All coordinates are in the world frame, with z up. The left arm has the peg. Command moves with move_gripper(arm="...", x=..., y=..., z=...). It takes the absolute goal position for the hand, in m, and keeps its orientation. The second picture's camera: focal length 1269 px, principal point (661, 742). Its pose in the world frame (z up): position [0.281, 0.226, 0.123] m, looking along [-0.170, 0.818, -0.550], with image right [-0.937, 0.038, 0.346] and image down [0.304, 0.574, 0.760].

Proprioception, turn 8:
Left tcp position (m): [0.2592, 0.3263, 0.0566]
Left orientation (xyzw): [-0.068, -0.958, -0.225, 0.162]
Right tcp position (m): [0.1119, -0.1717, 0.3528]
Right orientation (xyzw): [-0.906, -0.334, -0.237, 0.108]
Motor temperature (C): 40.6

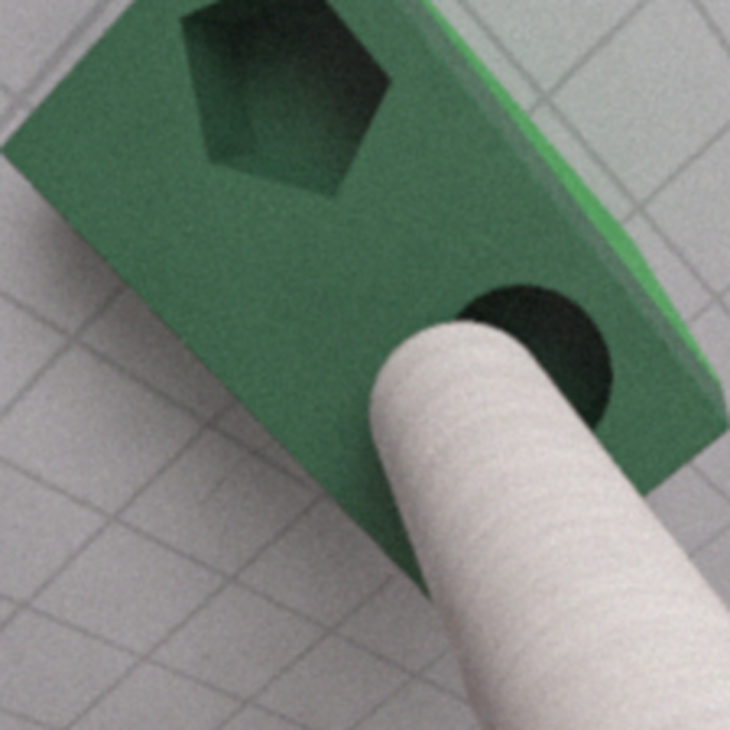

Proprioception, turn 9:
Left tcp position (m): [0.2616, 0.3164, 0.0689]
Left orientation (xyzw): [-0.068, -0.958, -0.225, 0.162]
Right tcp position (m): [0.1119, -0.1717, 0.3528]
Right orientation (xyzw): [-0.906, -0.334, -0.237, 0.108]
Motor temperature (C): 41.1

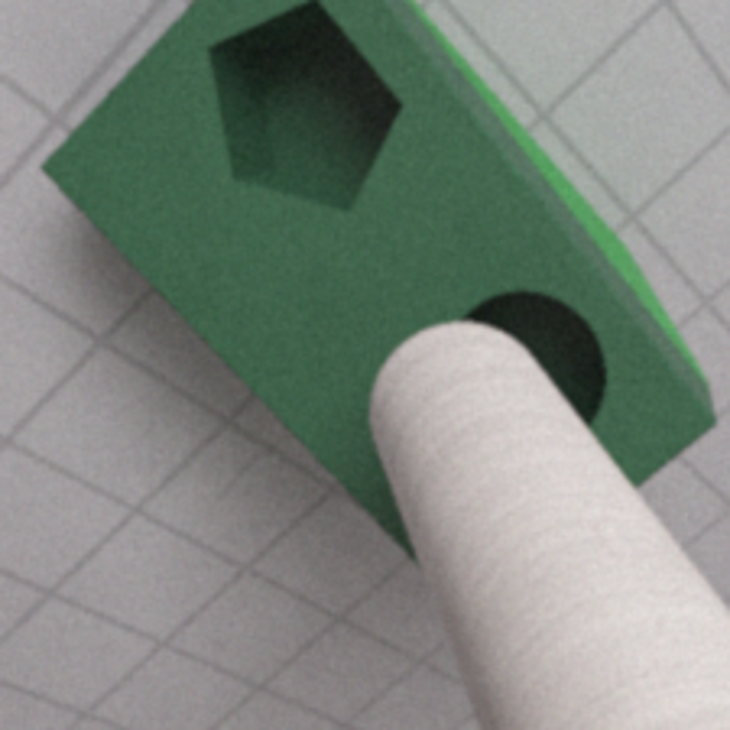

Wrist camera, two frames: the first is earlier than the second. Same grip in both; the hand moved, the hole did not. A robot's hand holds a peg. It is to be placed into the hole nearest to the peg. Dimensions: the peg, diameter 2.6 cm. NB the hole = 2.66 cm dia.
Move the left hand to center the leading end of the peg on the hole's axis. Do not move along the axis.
move_gripper(arm="left", x=0.2553, y=0.3172, z=0.0714)
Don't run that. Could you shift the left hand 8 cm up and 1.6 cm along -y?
move_gripper(arm="left", x=0.2616, y=0.3004, z=0.1489)
